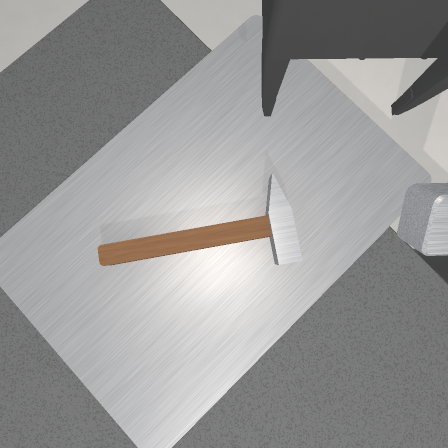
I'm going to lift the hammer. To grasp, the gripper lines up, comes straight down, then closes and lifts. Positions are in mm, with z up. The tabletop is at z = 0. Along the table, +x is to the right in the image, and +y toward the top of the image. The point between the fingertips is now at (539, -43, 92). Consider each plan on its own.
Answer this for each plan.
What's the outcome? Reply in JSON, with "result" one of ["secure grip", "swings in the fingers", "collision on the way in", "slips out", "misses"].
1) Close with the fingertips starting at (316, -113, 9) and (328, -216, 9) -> {"result": "swings in the fingers"}
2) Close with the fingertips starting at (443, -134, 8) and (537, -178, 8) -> {"result": "collision on the way in"}
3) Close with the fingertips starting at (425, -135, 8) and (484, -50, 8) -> {"result": "collision on the way in"}
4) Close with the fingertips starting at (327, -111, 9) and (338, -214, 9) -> {"result": "swings in the fingers"}
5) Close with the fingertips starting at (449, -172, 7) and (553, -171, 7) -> {"result": "secure grip"}
